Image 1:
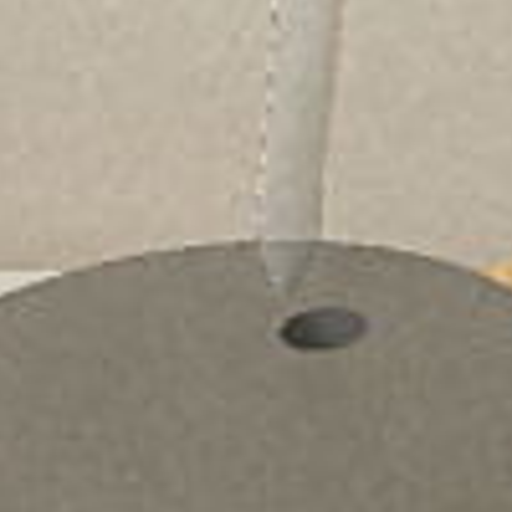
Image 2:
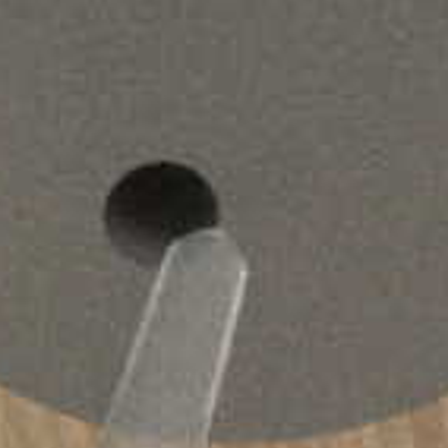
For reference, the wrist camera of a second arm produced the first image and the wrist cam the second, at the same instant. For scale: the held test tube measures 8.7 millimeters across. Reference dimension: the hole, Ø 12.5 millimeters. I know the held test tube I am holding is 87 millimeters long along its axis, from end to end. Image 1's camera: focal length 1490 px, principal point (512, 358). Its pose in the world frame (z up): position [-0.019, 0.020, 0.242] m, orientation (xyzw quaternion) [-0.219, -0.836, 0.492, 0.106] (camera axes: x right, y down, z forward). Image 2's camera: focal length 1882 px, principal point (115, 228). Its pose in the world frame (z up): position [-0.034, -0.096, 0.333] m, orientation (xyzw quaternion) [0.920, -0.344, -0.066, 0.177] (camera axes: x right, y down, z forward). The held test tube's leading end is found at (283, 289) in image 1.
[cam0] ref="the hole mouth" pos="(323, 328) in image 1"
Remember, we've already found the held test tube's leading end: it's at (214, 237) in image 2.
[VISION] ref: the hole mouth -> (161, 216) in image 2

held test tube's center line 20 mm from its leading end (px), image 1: (296, 154)
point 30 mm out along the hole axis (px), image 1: (300, 124)
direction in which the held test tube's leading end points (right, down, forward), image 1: [-0.15, 0.88, 0.46]
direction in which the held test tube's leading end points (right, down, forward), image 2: [0.18, -0.43, 0.88]
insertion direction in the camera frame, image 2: [0.00, -0.37, 0.93]
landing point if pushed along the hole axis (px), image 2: (212, 218)
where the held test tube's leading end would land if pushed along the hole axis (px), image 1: (287, 325)
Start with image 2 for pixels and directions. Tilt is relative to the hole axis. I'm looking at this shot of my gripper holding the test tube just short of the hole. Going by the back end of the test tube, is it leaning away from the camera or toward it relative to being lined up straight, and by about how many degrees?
Away from the camera, 3°
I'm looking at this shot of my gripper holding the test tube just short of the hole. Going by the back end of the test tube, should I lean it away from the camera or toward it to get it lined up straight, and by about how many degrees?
Toward the camera, 3°
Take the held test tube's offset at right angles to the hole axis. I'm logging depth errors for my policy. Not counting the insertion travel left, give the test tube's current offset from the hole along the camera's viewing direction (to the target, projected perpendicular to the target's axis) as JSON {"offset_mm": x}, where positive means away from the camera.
{"offset_mm": 1}
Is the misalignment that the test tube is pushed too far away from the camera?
Yes
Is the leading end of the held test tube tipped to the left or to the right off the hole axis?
right
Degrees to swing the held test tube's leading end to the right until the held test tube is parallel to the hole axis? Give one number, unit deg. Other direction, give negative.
-11
